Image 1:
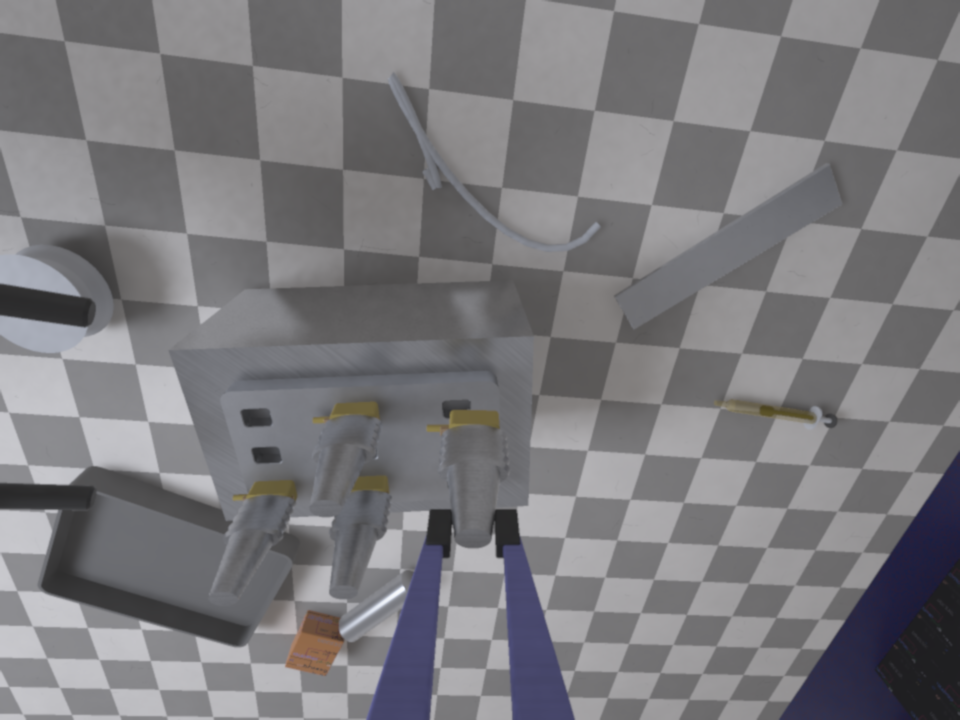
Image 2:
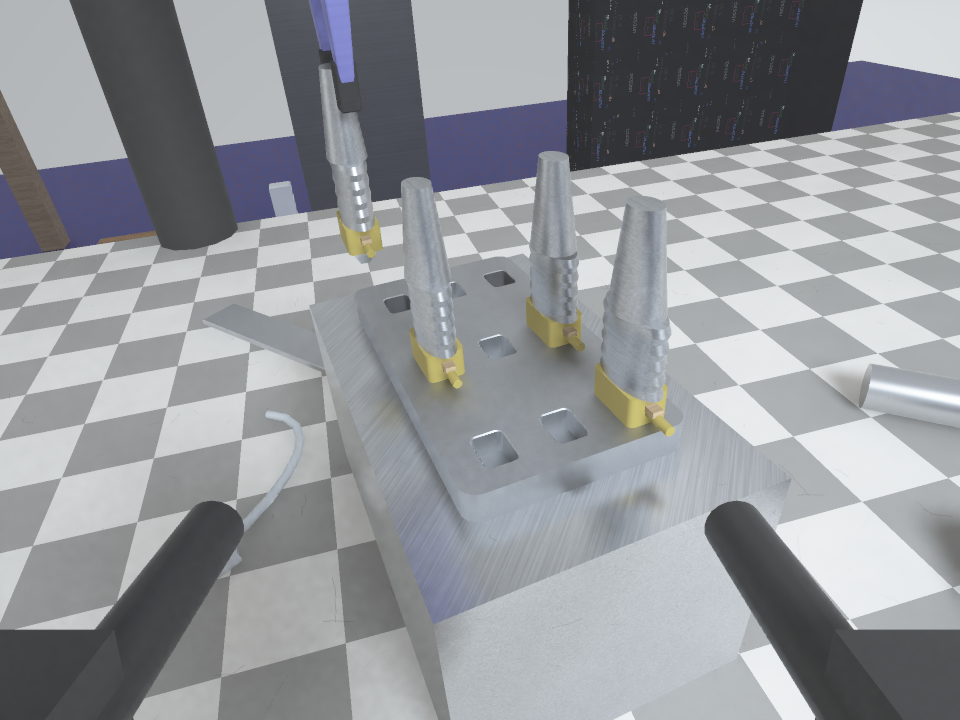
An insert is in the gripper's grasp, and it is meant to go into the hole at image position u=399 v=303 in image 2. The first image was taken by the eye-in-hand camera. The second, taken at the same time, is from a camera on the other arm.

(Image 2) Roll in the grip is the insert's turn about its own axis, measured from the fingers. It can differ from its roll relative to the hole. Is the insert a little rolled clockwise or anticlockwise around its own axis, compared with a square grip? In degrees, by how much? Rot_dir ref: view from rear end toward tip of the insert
1° clockwise

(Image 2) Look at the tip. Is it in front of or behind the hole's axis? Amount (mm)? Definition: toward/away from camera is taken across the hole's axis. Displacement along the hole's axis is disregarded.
6.2 mm behind

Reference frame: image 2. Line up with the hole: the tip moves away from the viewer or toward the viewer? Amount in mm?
6.2 mm toward

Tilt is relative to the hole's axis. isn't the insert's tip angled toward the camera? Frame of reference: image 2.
no

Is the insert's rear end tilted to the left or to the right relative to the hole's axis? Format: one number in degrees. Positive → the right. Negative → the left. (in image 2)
1

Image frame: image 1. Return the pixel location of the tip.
[474, 412]

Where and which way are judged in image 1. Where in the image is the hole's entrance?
[456, 409]

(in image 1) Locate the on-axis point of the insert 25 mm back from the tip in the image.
[474, 447]

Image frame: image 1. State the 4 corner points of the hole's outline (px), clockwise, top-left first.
[442, 401], [470, 400], [471, 417], [443, 418]

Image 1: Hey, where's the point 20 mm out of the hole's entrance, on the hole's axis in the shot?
[457, 433]

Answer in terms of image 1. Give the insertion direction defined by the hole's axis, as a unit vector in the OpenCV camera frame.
[-0.04, -0.44, 0.90]

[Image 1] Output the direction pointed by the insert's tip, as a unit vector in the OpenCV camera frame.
[0.00, -0.44, 0.90]

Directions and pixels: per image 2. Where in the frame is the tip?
[364, 260]

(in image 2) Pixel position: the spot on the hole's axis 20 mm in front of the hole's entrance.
[391, 257]

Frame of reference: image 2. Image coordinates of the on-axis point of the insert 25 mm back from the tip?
[354, 199]

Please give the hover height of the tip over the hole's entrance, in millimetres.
17.9

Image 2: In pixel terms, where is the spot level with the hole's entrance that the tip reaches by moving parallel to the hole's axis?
[371, 300]

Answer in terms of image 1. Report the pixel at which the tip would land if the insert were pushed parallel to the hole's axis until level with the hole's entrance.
[473, 392]

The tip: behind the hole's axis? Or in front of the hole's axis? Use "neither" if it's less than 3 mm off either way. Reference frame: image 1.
in front

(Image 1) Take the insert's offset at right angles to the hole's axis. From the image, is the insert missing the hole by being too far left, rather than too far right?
No

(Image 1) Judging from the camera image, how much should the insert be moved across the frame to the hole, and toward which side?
8.1 mm toward the left
